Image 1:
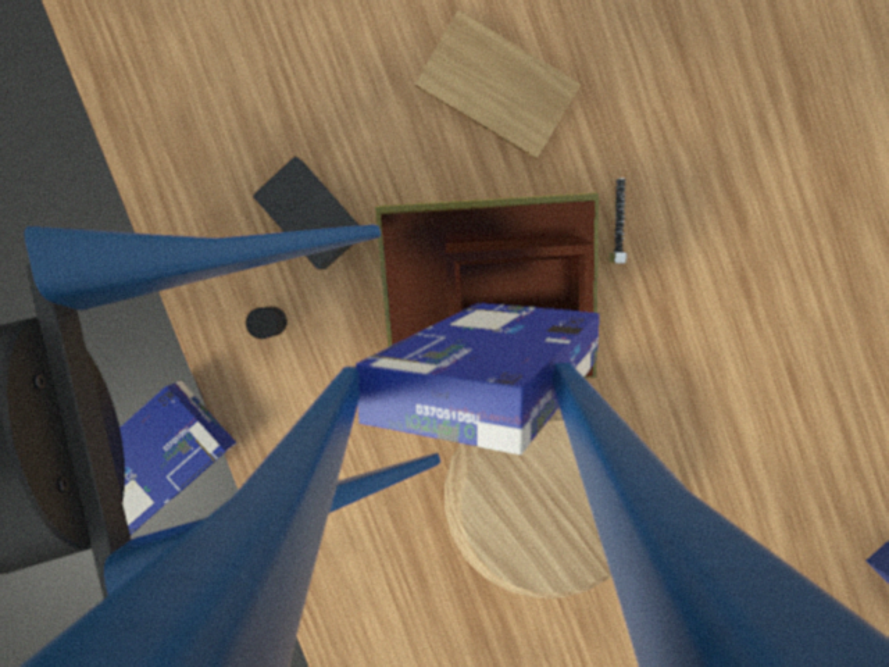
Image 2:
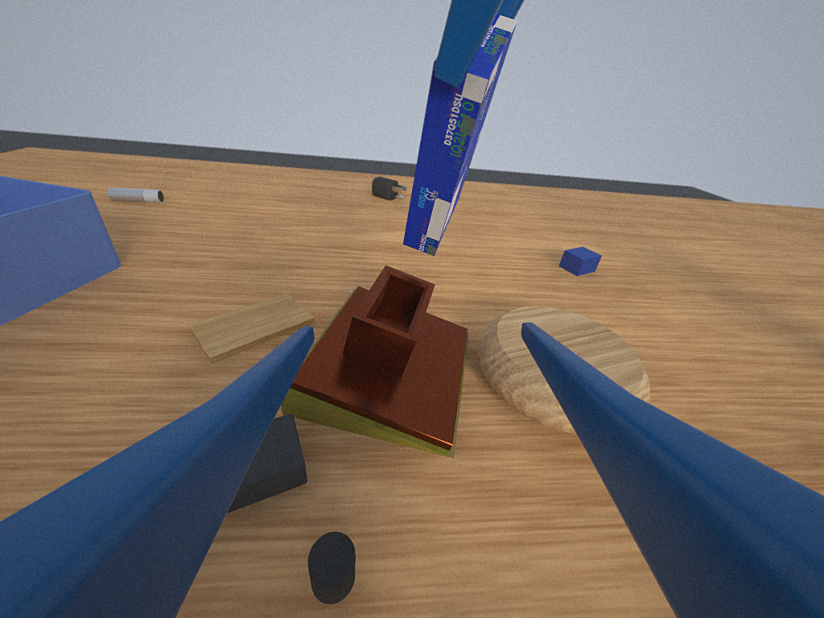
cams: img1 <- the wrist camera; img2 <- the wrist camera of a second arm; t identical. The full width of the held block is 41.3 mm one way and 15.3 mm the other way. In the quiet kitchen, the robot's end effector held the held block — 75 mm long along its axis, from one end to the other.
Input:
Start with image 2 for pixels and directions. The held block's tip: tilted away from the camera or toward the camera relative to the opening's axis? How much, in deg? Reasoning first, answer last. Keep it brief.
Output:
If it were straight, the held block would be seen about 70° from end-on
It's seen about 45° from end-on
Its back end leans 70 - 45 = 25° toward the camera, so its tip points away from the camera
So: Away, 25 degrees
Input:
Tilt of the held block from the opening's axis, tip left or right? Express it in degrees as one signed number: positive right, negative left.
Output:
4
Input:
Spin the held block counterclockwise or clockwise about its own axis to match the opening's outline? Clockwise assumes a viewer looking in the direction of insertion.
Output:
Counterclockwise
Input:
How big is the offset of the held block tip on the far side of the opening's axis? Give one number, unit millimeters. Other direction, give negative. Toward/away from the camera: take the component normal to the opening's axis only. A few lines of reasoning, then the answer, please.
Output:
Image 2: tip at (432, 220), opening at (399, 298)
Image 1: tip at (536, 330), opening at (520, 290)
Let g be the gap along the axis, d the offset away from image 2's camera, and s the offset to the right in image 2
s ≈ 2.8 mm
In image 2 it looks 41.0 mm out along the axis: 0.83 g + 0.56 d = 41.0
In image 1 it looks -1.2 mm across the axis (right is positive): 0.93 d - 0.36 s = -1.2
Solving: g = 49.5 mm, d = -0.2 mm
So: -0.2
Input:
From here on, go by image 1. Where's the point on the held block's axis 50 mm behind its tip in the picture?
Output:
(477, 374)
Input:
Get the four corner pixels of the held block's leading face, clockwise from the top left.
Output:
(478, 303), (599, 313), (597, 359), (479, 345)
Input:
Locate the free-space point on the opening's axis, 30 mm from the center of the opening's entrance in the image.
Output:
(529, 307)
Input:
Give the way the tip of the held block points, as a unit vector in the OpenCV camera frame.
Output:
[0.44, -0.23, 0.87]
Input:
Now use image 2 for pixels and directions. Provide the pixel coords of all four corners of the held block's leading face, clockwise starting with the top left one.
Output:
(431, 188), (458, 198), (434, 256), (402, 244)
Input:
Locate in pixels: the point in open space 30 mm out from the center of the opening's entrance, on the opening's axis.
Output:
(415, 252)
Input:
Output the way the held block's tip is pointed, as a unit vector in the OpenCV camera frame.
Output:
[-0.13, 0.49, 0.86]
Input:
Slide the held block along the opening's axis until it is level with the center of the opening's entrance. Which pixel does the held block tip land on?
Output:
(403, 300)
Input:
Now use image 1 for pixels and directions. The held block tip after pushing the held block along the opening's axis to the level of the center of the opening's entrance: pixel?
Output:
(520, 296)
